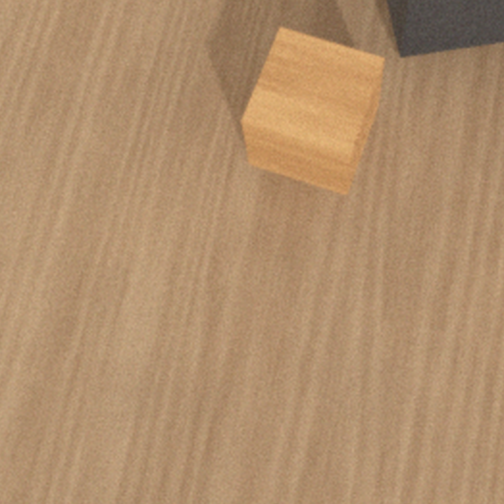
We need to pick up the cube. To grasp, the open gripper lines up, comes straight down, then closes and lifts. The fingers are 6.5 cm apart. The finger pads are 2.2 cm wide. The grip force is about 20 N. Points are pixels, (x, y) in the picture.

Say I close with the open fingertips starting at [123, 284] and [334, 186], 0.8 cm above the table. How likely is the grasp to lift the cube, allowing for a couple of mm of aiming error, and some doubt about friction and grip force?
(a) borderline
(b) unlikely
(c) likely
b
